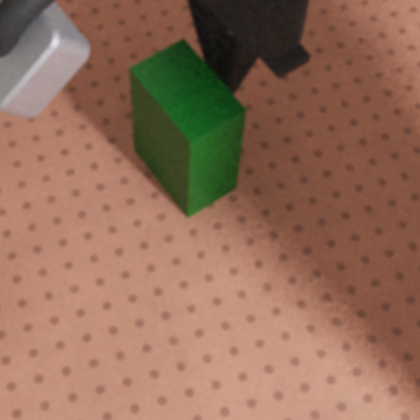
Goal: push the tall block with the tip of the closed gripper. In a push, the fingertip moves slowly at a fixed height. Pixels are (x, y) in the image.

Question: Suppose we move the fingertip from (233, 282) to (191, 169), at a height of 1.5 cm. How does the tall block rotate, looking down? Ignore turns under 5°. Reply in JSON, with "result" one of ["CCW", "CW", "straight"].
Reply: {"result": "straight"}

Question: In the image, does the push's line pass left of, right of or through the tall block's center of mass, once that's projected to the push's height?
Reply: Through it

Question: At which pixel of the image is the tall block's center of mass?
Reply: (185, 131)
